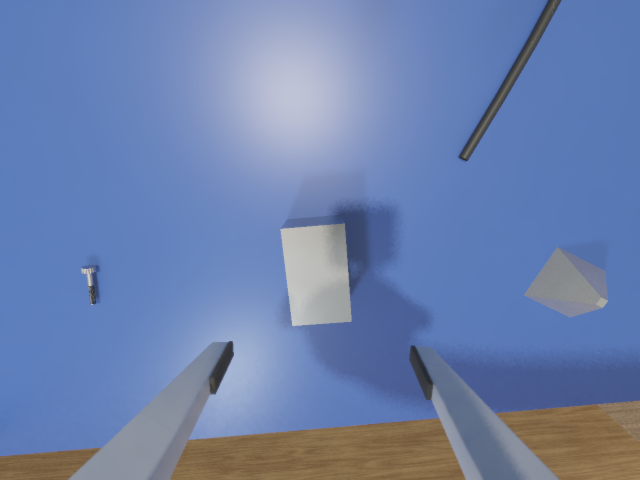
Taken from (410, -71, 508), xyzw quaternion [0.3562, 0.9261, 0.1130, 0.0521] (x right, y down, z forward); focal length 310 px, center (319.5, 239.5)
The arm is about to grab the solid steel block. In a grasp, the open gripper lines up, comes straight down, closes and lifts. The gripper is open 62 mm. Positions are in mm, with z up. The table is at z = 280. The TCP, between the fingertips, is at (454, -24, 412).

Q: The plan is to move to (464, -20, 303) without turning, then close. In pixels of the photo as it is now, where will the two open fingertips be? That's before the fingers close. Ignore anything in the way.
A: (271, 269) and (360, 271)

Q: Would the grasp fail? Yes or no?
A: No
